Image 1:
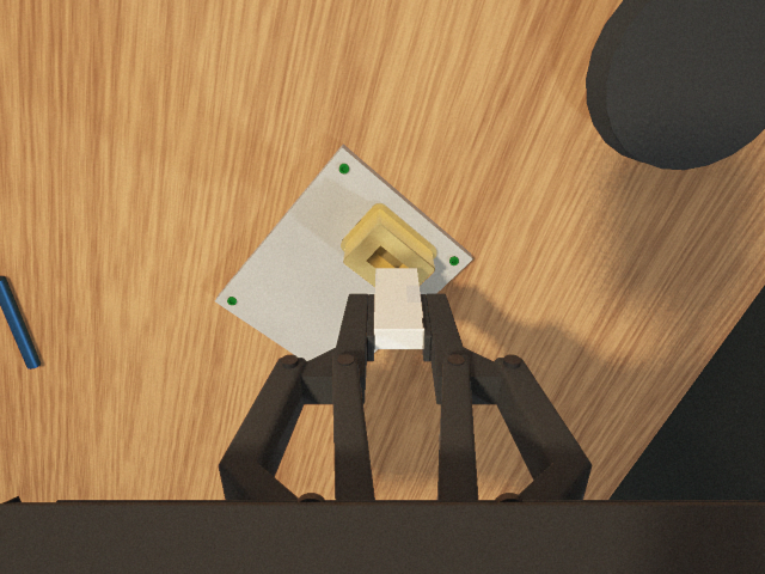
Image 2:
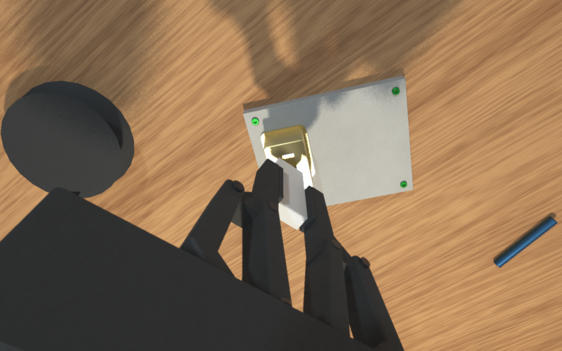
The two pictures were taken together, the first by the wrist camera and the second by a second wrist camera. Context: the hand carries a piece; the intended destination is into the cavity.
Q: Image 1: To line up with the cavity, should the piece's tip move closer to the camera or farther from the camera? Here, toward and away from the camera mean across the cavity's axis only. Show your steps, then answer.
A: Image 1: tip at (396, 276), cavity at (389, 266)
Image 2: tip at (286, 169), cavity at (289, 168)
Let g be the gap along the axis, d the offset away from image 1's camera, and s the offset to the right in image 1
s ≈ 2.4 mm
In image 1 it looks 4.0 mm out along the axis: 0.44 g + 0.9 d - 0.01 s = 4.0
In image 2 it looks 0.7 mm out along the axis: 0.47 g - 0.71 d - 0.53 s = 0.7
Solving: g = 6.3 mm, d = 1.4 mm
So: Closer

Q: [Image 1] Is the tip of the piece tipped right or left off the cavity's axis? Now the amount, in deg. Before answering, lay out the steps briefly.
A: Tip at (396, 276)
30 mm back along its center line: (398, 319)
If it were straight, that would be at (398, 319)
The difference has a component of 0.0 px right
At about 3.12 px/mm, that's 0.0 / 3.12 = 0.0 mm
Its back end leans asin(0.0 / 30) = 0° that way
So: 0 deg

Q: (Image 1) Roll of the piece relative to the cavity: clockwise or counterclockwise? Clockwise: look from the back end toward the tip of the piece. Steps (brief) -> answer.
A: Across its tip, its midline runs from (377, 276) to (415, 276)
Matched to the cavity, that would run from (381, 265) to (410, 287)
So it's rolled about 41° counterclockwise
So: Counterclockwise
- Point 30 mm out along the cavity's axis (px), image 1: (390, 306)
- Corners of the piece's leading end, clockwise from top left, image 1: (377, 269), (415, 269), (415, 284), (377, 284)
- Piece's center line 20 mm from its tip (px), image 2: (287, 189)
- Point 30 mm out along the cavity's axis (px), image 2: (290, 198)
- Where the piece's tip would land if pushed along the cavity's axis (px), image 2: (286, 164)
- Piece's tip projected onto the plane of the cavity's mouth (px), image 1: (395, 269)
